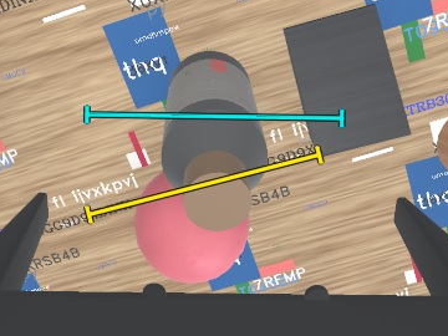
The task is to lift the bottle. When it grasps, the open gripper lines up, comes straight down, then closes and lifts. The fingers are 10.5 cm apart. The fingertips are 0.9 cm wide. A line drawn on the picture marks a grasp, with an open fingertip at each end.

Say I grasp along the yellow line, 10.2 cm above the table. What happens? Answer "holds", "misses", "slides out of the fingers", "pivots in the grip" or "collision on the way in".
holds
